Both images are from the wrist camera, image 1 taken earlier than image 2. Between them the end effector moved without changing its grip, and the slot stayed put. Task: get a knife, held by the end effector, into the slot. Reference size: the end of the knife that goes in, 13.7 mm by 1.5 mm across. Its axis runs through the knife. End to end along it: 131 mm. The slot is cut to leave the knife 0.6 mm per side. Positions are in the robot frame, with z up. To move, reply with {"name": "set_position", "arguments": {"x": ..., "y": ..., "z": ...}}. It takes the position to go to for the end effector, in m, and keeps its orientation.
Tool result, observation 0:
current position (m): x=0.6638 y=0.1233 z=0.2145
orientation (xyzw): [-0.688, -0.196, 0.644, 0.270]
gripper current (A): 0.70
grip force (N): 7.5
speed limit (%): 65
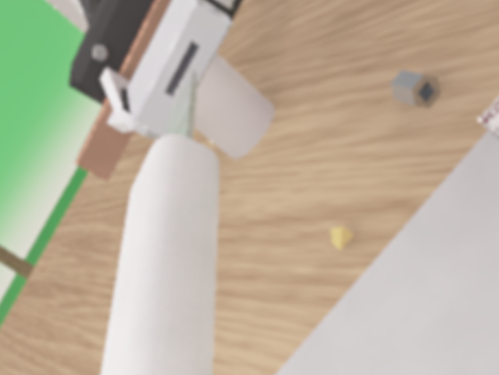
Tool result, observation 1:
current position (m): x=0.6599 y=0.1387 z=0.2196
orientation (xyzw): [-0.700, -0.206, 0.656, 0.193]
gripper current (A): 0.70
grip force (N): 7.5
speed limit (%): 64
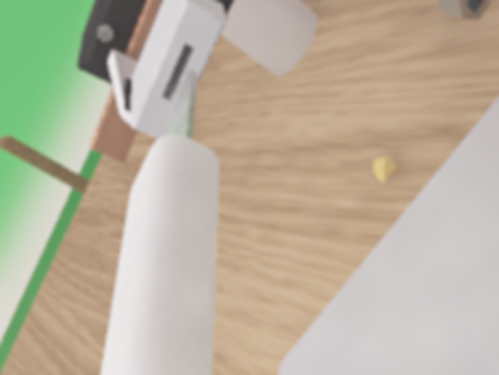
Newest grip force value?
7.5 N
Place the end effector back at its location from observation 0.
{"name": "set_position", "arguments": {"x": 0.6638, "y": 0.1233, "z": 0.2145}}
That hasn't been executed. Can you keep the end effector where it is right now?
{"name": "set_position", "arguments": {"x": 0.6599, "y": 0.1387, "z": 0.2196}}
